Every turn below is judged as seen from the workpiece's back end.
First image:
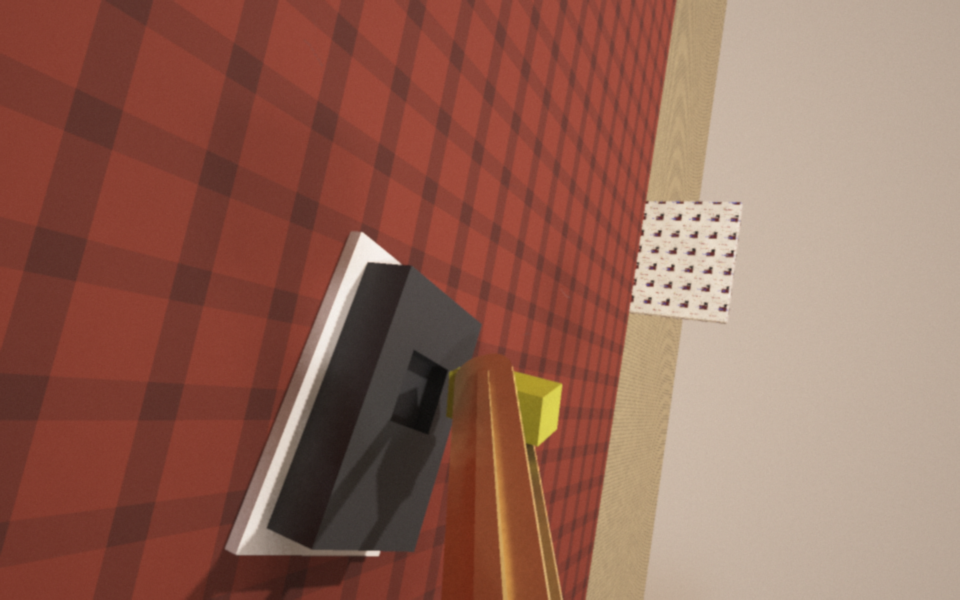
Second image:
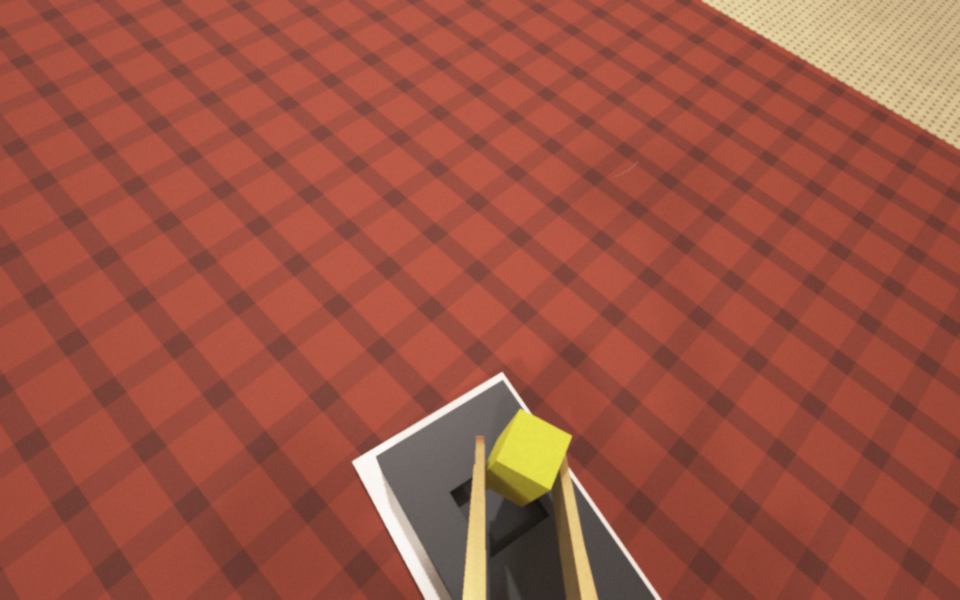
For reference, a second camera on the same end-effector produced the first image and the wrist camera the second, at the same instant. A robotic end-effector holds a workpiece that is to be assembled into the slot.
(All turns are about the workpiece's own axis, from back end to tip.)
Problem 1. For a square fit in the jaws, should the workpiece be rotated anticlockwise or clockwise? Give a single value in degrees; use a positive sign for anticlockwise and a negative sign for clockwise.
26
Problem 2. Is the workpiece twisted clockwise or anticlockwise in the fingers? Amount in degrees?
Clockwise, 26 deg
